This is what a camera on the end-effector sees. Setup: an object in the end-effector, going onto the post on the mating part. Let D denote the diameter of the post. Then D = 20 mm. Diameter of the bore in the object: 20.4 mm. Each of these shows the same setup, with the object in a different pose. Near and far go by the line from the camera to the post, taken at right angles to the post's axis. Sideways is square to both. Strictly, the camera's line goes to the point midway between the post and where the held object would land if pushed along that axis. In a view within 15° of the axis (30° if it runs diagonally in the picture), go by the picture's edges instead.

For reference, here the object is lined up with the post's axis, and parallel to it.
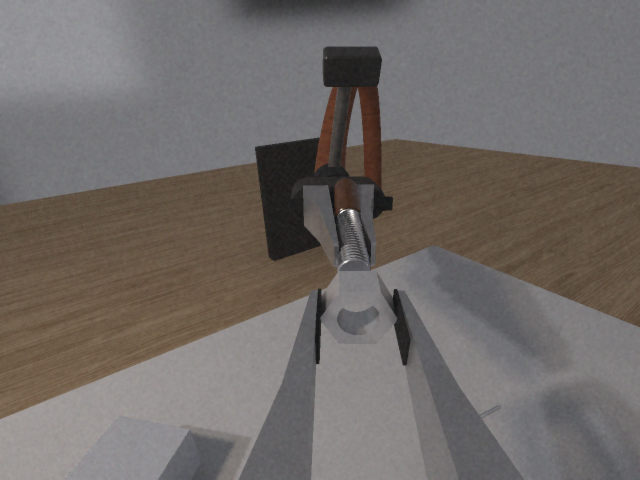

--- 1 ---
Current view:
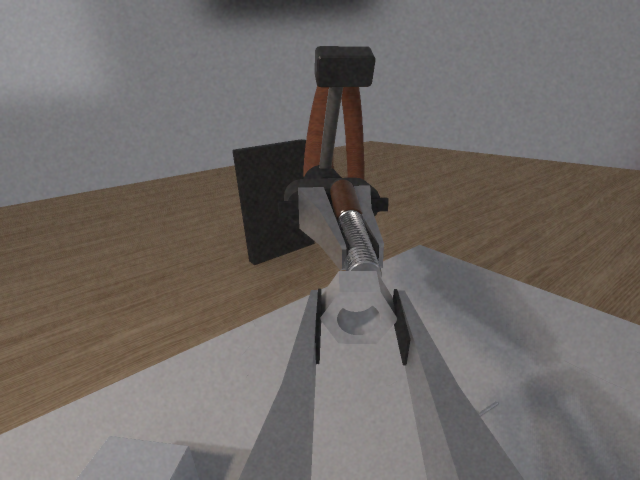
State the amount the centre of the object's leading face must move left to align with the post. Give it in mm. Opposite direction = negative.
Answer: -7
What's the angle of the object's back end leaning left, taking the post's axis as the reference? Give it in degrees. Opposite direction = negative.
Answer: 4

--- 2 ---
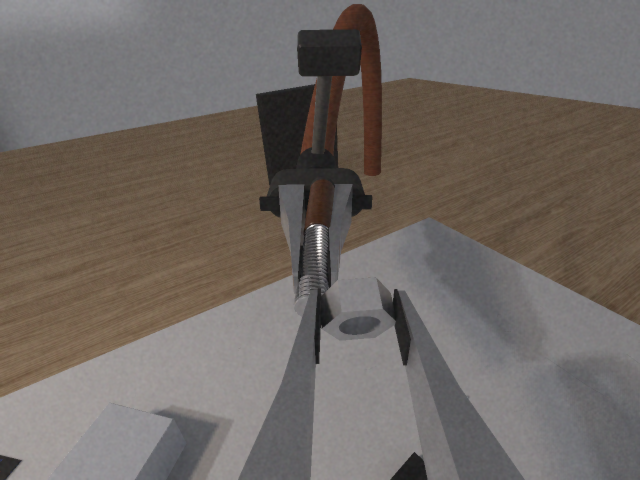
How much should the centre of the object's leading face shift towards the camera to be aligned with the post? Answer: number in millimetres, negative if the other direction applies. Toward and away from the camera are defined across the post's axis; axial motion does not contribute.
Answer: -20
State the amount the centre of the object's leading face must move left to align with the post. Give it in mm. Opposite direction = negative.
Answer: 24
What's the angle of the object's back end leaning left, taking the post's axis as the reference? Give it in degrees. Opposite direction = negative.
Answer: -8

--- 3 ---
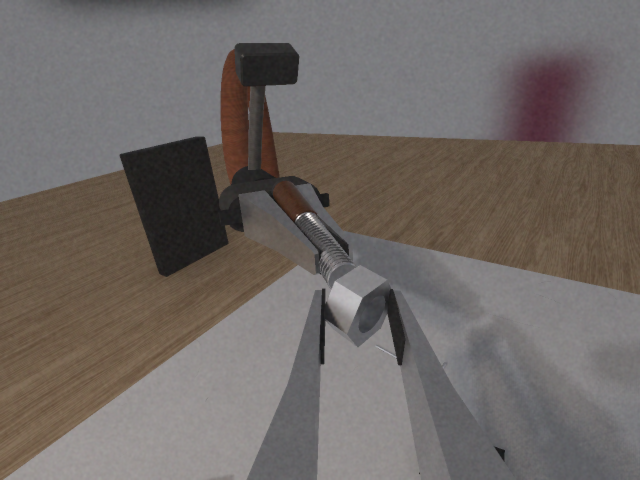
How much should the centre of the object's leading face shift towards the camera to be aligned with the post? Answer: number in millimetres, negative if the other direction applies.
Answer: -4
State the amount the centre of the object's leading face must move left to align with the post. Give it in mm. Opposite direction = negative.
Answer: -5
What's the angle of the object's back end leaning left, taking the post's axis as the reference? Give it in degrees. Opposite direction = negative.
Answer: -21

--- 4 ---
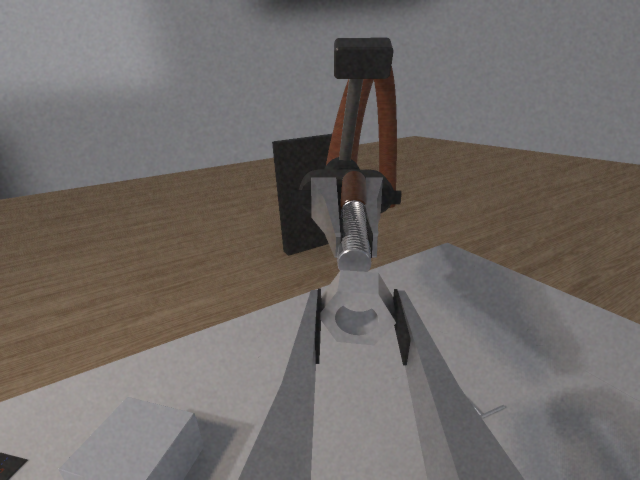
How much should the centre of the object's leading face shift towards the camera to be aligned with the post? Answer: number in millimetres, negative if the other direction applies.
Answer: 5
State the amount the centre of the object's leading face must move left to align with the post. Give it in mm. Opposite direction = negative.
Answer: 2
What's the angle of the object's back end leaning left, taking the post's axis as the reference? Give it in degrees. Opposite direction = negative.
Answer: 3

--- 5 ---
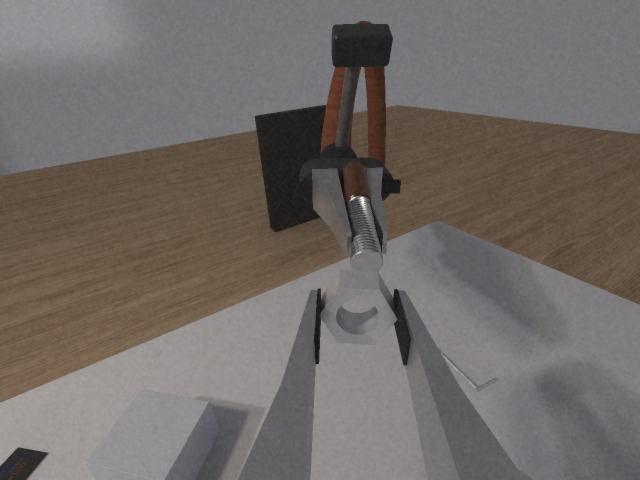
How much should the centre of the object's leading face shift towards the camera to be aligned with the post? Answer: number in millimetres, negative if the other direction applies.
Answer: -3
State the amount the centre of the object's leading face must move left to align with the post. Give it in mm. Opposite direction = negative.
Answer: -7
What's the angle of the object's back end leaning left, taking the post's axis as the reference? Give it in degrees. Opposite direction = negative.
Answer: 2

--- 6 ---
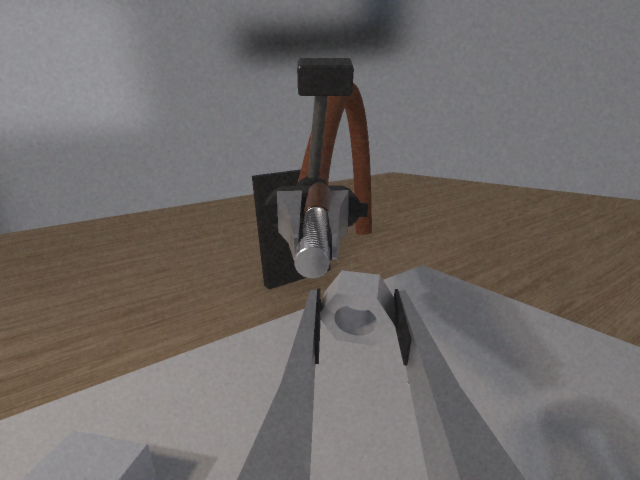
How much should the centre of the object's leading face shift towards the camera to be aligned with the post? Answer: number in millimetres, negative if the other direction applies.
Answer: 11
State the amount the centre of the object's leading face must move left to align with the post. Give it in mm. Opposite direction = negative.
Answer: 25
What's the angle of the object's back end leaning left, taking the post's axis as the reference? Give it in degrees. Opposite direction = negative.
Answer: 11
